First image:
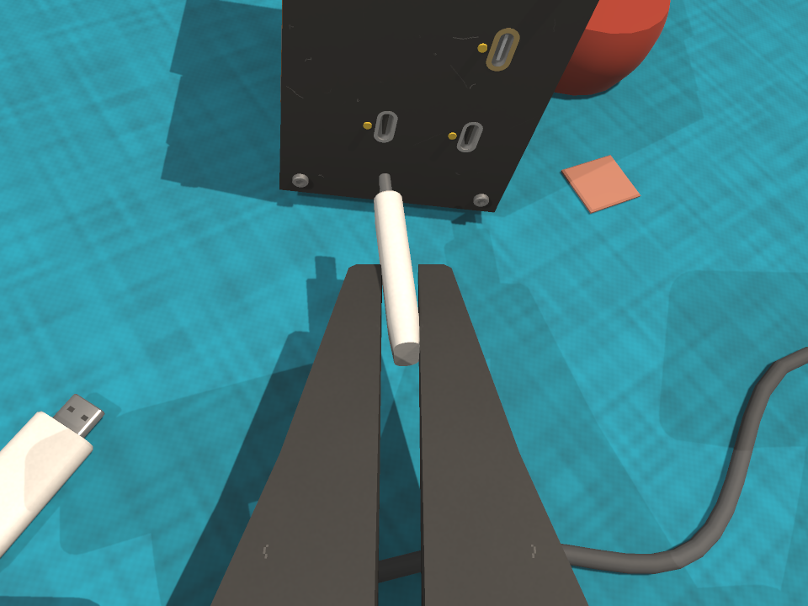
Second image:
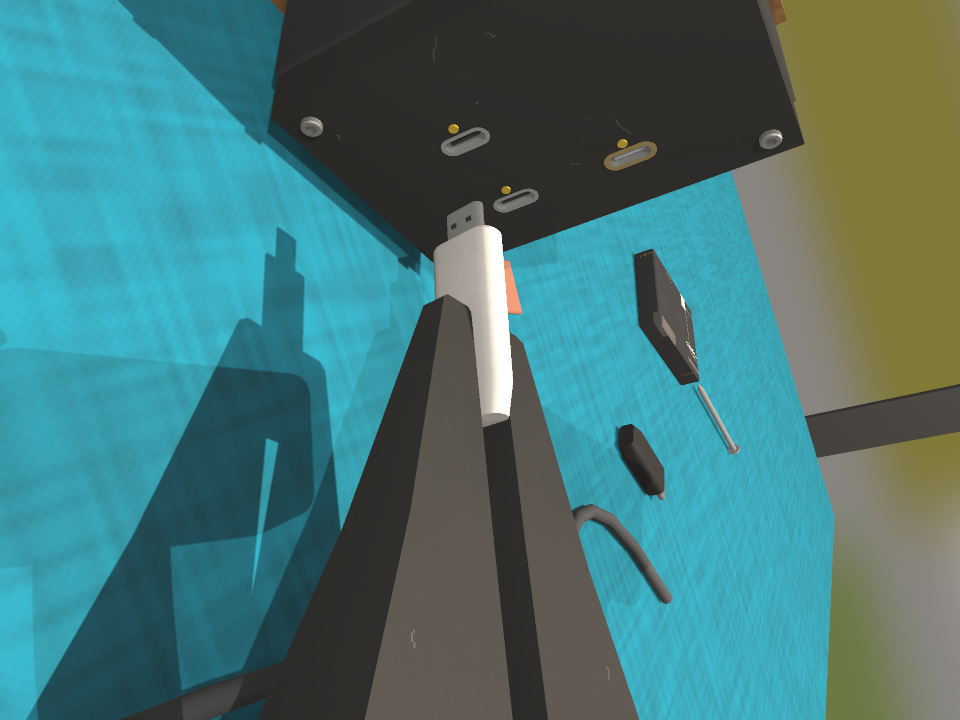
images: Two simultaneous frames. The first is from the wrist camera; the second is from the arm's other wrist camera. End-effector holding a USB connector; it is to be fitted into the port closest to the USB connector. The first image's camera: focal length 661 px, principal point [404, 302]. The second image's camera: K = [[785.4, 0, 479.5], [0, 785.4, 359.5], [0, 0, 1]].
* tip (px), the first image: [384, 183]
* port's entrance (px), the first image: [385, 127]
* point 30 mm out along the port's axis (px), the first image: [383, 230]
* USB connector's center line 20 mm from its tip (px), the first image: [394, 259]
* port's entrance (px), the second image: [465, 142]
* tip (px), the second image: [464, 210]
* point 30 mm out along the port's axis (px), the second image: [464, 265]
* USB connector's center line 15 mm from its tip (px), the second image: [468, 280]
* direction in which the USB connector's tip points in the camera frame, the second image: [-0.06, -0.92, 0.38]
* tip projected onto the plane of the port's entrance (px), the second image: [465, 142]
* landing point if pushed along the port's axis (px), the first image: [385, 127]

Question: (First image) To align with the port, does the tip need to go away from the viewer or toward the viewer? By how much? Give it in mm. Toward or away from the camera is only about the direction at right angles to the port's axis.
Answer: 0.0 mm

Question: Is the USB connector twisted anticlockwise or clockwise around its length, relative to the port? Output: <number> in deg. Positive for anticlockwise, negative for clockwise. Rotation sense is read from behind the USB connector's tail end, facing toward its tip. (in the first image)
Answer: 10

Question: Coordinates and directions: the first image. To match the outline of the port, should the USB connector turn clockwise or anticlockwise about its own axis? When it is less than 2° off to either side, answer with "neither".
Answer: clockwise

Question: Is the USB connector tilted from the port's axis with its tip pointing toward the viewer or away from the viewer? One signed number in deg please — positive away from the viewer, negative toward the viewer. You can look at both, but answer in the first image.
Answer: -1

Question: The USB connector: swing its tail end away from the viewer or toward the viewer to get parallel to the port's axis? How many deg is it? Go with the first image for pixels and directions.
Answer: 1° toward

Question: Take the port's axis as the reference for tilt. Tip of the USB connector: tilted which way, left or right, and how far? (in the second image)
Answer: 3° to the left

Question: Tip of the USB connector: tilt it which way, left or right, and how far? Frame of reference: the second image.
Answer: 3° to the right
